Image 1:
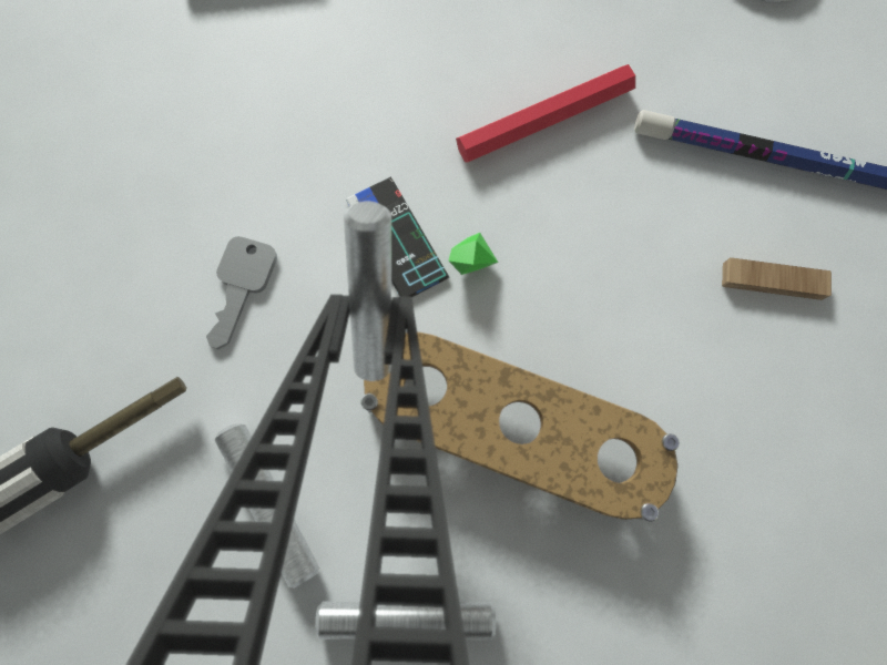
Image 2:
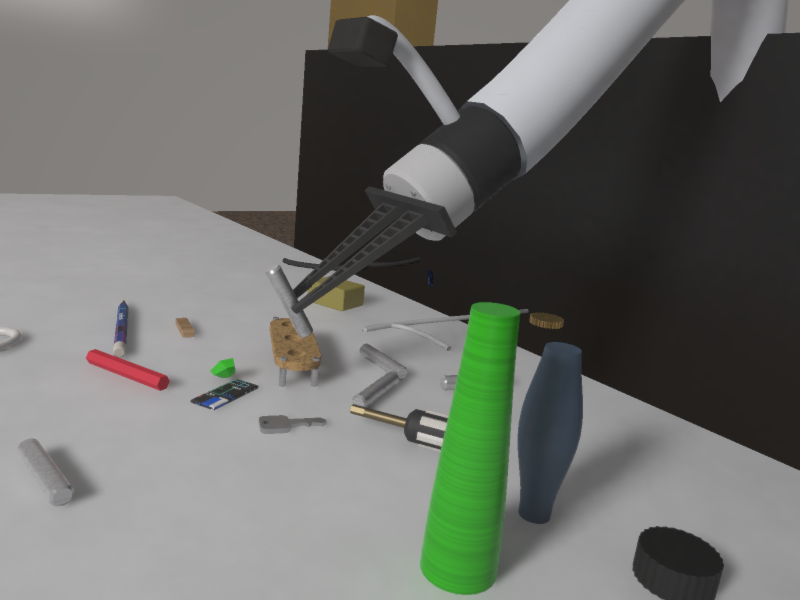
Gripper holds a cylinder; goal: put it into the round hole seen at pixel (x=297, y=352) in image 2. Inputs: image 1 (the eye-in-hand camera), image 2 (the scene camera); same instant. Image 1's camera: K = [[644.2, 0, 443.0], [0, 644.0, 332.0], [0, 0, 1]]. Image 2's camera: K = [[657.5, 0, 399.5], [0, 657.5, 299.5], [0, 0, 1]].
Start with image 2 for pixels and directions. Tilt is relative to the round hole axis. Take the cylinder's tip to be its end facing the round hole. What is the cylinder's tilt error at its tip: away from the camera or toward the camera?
The tip is off by 12° away from the camera.
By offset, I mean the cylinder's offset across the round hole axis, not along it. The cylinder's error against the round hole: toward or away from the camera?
Toward
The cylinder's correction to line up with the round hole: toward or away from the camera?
Away
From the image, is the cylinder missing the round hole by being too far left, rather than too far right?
No
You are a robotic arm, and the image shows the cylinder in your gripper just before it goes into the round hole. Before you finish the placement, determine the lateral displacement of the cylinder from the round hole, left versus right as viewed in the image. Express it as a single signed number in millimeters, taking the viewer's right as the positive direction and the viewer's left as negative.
+6.0 mm
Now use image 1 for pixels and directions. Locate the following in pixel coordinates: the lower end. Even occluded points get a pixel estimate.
(372,369)
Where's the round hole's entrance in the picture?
(425,384)
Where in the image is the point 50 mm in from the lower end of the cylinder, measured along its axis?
(368,235)
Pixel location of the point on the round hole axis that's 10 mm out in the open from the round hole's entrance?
(424,379)
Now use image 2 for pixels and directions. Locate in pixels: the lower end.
(306,334)
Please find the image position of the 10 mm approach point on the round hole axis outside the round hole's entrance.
(298,339)
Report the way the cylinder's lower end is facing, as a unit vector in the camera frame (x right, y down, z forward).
[0.35, 0.81, 0.47]
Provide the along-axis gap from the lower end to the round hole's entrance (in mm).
19.8 mm
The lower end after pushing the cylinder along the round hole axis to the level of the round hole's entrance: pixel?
(305,359)
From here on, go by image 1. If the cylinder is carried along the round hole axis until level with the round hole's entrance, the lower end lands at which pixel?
(378,380)
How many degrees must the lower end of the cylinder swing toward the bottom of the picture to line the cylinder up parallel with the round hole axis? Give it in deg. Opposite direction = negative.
-30
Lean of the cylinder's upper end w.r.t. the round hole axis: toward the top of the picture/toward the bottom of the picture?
up
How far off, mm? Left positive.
15.2 mm
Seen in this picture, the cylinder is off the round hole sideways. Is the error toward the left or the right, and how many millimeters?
Toward the left, 15.2 mm
